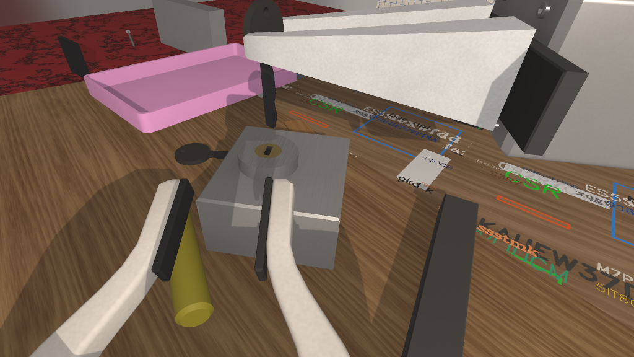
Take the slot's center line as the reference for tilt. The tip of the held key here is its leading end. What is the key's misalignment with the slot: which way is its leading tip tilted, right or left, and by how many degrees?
Right, 3 degrees
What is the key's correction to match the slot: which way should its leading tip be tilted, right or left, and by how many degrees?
Left, 3 degrees
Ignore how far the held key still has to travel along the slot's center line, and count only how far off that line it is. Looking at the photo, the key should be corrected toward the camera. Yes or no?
Yes
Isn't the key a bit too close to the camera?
No
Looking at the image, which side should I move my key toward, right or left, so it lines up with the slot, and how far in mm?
Left, 2.5 mm
